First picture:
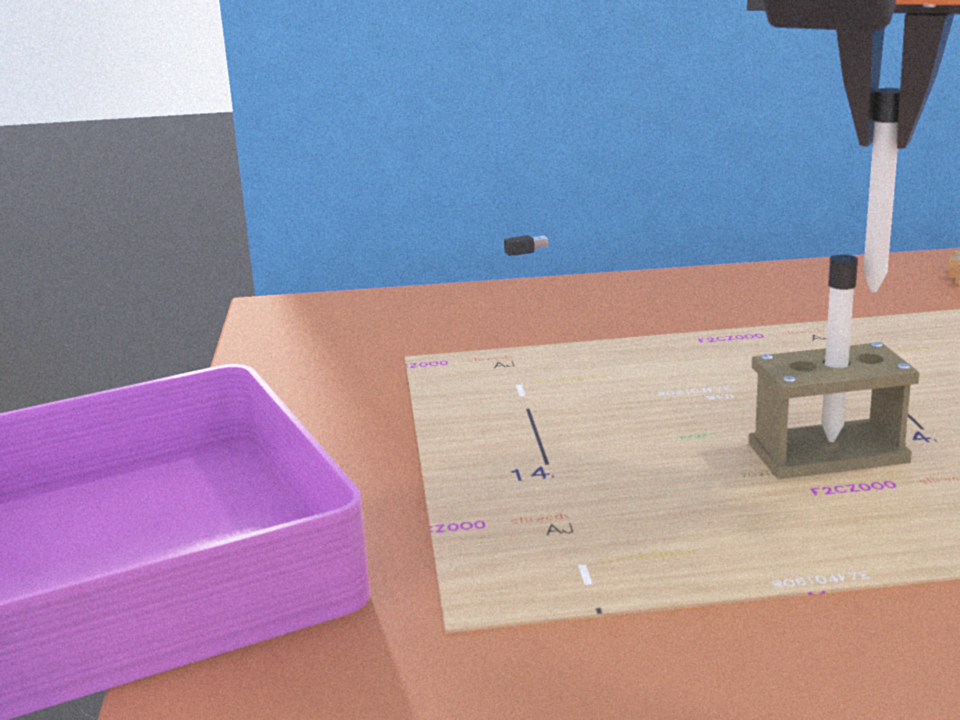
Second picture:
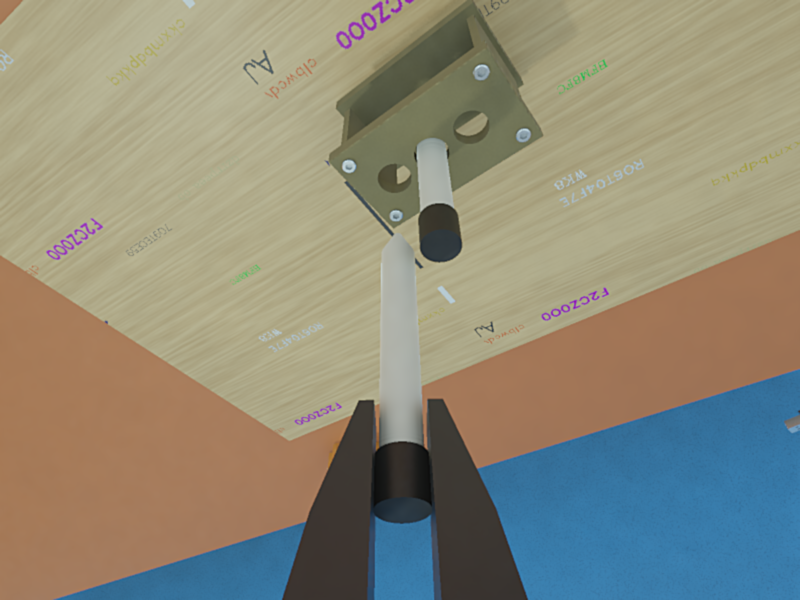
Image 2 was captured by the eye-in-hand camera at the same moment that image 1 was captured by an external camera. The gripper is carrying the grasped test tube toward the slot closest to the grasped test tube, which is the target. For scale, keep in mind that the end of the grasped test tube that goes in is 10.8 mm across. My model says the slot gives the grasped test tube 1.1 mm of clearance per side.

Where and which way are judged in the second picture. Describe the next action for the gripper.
It's lined up and straight, so slide it straight in.
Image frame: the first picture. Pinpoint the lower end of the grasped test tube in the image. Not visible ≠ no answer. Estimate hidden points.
(873, 291)
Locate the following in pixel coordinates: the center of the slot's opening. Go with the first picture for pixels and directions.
(870, 358)
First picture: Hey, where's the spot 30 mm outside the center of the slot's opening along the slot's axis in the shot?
(874, 301)
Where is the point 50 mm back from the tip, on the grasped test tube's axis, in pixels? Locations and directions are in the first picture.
(881, 189)
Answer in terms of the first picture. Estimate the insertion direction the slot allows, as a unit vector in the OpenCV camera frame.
[0.05, 0.92, 0.39]
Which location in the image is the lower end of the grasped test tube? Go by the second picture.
(397, 236)
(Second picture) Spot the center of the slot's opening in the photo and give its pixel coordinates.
(394, 178)
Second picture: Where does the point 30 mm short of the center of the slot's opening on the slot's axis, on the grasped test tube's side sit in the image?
(395, 227)
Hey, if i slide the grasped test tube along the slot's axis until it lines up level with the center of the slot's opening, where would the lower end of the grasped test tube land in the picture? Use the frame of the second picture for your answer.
(396, 178)
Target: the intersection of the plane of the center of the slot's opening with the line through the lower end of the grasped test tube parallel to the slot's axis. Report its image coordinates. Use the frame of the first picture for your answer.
(868, 358)
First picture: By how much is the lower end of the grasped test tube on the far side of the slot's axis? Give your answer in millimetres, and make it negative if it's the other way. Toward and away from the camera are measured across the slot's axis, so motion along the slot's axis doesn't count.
0.1
